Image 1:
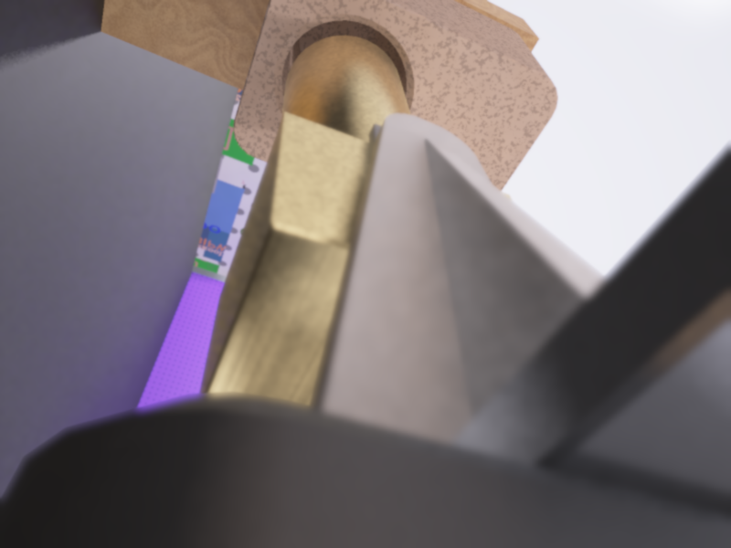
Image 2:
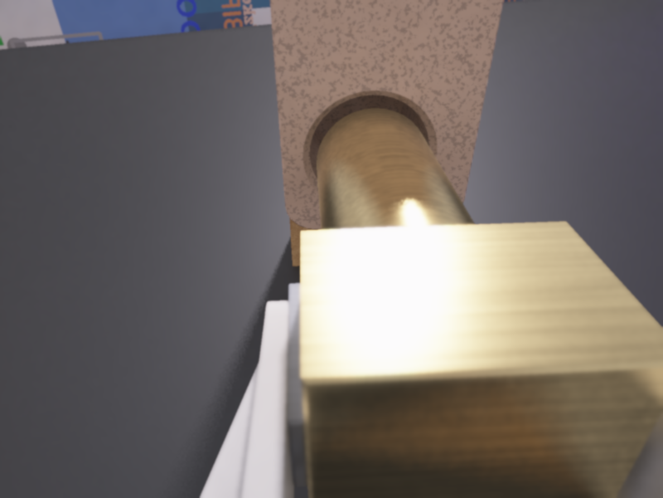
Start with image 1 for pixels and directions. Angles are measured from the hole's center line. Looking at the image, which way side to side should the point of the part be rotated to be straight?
Right

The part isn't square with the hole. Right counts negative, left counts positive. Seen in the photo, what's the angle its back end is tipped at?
-5°

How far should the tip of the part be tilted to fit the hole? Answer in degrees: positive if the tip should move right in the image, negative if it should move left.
+5°
